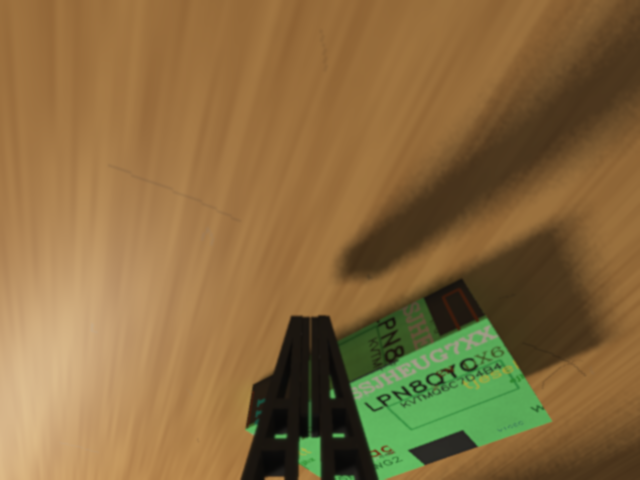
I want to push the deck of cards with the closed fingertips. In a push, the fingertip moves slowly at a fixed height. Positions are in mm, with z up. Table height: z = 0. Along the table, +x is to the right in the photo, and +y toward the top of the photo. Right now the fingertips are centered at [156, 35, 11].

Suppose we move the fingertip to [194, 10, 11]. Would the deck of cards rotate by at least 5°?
Yes

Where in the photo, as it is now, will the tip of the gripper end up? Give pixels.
[426, 379]

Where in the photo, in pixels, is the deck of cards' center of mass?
[394, 401]
